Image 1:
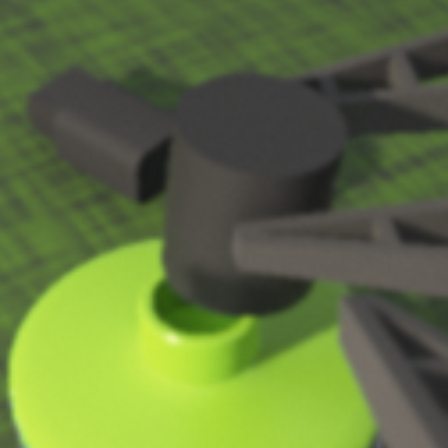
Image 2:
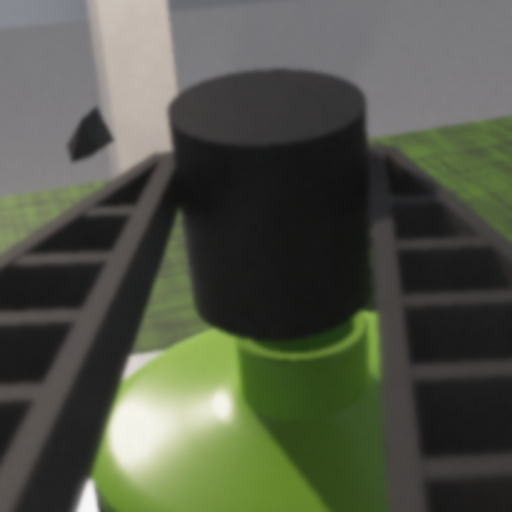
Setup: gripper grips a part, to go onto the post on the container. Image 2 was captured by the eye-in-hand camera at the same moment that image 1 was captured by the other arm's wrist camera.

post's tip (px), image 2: (301, 325)
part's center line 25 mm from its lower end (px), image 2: (268, 106)
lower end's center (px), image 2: (283, 291)
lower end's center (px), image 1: (238, 263)
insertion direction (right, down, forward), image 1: [0.00, 0.65, 0.76]
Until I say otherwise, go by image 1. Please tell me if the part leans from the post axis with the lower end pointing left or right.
left
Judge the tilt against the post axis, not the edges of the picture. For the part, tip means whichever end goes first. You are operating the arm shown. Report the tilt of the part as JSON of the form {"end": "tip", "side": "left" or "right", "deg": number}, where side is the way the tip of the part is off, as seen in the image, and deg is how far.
{"end": "tip", "side": "left", "deg": 5.1}
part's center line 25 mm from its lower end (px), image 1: (260, 124)
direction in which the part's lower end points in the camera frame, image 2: [0.00, 0.87, 0.49]
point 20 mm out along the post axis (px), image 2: (292, 186)
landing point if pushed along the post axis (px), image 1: (237, 303)
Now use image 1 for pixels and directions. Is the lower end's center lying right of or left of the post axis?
right
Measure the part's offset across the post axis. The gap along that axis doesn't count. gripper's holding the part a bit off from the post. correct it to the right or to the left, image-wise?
to the left
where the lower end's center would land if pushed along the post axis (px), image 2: (288, 346)
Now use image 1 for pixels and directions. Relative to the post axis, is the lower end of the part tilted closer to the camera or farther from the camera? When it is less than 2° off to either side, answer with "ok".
ok
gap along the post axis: 8 mm
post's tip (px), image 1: (200, 299)
